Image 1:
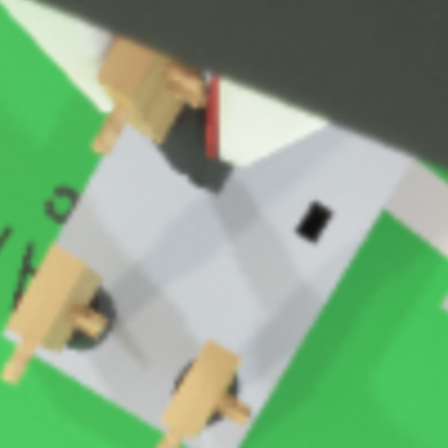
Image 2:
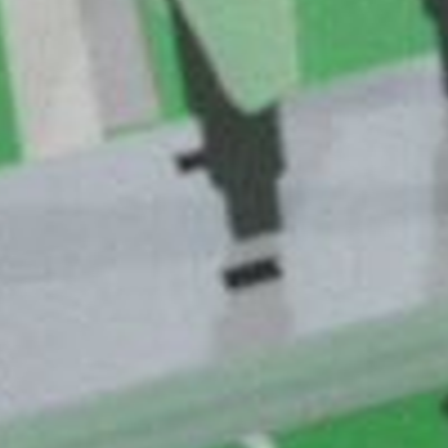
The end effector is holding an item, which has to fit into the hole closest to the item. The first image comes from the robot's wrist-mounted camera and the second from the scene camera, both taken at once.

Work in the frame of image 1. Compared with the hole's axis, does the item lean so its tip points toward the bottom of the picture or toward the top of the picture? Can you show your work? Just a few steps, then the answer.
Tip at [217, 177]
30 mm back along its center line: [173, 99]
If it were straight, that would be at [210, 120]
The difference has a component of 22.6 px toward the top of the picture
At about 9.43 px/mm, that's 22.6 / 9.43 = 2.4 mm
Its upper end leans asin(2.4 / 30) = 5° that way, so its tip points toward the bottom of the picture
So: Down
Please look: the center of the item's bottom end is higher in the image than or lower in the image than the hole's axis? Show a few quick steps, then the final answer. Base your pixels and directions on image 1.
Tip at [217, 177], hole at [195, 150]
Gap along the axis ≈ 1.4 mm
Pushed straight in, it lands at [218, 179]
Its miss has a component of 29.2 px toward the bottom of the picture
Scale that way ≈ 7.48 px/mm
Offset = 29.2 / 7.48 = 3.9 mm
So: Lower
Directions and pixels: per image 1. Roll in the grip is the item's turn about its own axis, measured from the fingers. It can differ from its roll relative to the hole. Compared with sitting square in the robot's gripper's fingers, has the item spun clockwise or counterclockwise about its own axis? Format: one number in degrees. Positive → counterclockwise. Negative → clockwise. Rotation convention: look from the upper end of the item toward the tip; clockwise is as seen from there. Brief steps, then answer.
Across its tip, its midline runs from [209, 192] to [226, 162]
Square in the fingers, that would run from [211, 193] to [224, 160]
So it's rolled about 9° clockwise
So: -9
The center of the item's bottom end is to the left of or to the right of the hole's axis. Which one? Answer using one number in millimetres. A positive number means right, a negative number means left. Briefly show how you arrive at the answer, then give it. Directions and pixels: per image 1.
Tip at [217, 177], hole at [195, 150]
Gap along the axis ≈ 1.4 mm
Pushed straight in, it lands at [218, 179]
Its miss has a component of 22.7 px right
Scale that way ≈ 7.25 px/mm
Offset = 22.7 / 7.25 = 3.1 mm
So: 3.1
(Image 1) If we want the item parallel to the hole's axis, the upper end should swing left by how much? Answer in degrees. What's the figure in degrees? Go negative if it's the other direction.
-8
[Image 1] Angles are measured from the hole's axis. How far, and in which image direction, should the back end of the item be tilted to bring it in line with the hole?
8° to the right
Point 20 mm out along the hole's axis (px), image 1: [187, 112]
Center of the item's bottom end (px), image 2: [255, 226]
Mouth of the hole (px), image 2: [251, 273]
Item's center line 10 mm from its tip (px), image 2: [243, 147]
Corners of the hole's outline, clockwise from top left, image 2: [218, 270], [275, 255], [284, 277], [227, 292]
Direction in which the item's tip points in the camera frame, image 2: [0.08, 0.72, 0.69]
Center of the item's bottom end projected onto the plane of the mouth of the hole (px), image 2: [257, 239]
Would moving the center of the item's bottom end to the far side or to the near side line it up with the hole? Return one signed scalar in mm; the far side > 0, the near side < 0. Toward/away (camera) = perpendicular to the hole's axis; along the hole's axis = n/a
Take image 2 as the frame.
-4.9
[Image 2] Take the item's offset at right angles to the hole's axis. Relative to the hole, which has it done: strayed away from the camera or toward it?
away
